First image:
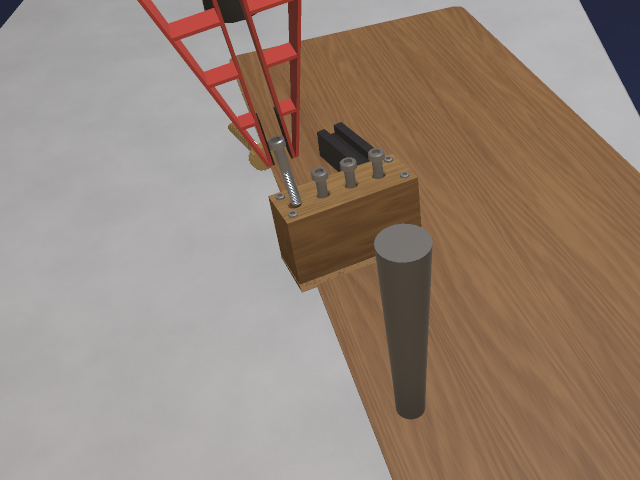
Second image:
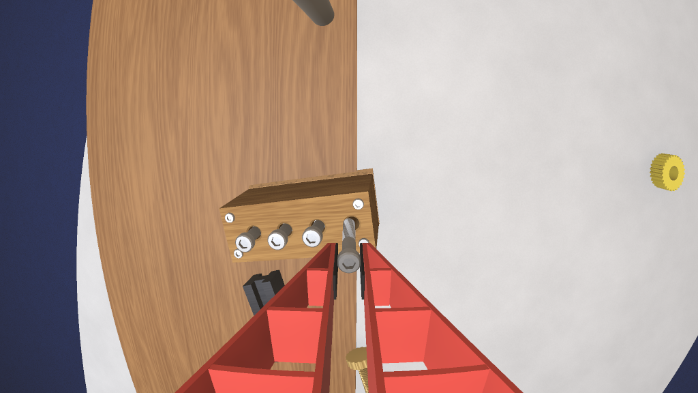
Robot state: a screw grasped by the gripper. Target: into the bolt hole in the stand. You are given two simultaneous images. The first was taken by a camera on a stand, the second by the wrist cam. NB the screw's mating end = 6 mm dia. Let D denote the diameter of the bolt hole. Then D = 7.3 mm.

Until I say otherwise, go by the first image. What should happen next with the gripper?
Swing the screw's tail end 7 degrees right and 2 degrees closer to the camera, pivoting on its tip. Move the screw 1.5 mm left. Then slide it straight in.
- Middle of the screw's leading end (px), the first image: (296, 202)
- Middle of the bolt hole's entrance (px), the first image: (294, 203)
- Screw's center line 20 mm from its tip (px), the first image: (286, 172)
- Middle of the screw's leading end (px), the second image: (348, 223)
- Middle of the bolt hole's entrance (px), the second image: (351, 224)
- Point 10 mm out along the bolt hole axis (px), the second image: (349, 231)
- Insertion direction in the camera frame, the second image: [0.11, -0.26, 0.96]
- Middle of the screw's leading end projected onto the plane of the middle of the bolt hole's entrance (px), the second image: (349, 223)
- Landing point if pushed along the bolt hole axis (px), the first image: (296, 203)
